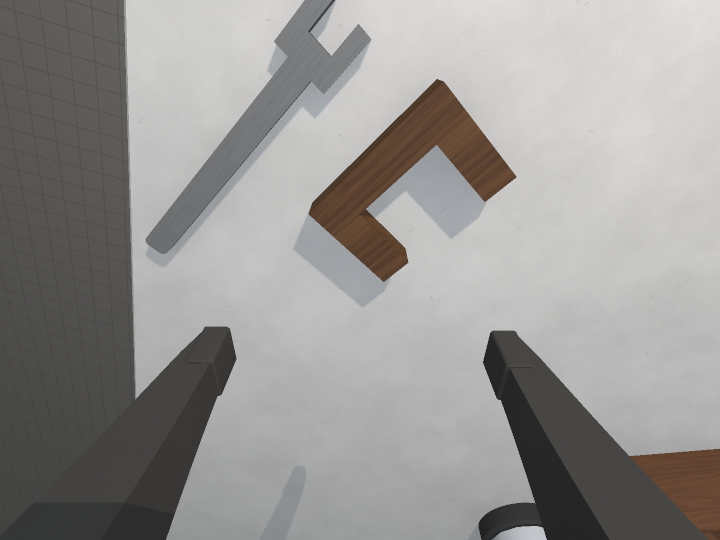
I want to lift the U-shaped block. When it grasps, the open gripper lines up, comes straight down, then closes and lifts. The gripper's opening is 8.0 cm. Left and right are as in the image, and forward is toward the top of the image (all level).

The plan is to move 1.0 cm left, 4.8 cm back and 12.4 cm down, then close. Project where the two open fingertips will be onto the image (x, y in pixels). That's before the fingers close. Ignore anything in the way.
(288, 271) and (406, 273)

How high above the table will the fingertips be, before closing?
0.7 cm

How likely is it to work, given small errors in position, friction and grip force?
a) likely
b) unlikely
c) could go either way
b

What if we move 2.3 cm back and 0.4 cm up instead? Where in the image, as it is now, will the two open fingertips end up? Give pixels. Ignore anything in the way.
(242, 402) and (477, 405)

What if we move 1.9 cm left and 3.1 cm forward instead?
(143, 255) and (435, 259)

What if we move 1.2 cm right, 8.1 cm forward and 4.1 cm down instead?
(267, 48) and (533, 51)

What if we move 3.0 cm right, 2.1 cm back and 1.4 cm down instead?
(335, 360) and (546, 363)

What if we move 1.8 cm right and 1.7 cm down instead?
(299, 312) and (524, 315)

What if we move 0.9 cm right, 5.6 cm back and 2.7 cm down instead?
(292, 395) and (467, 398)
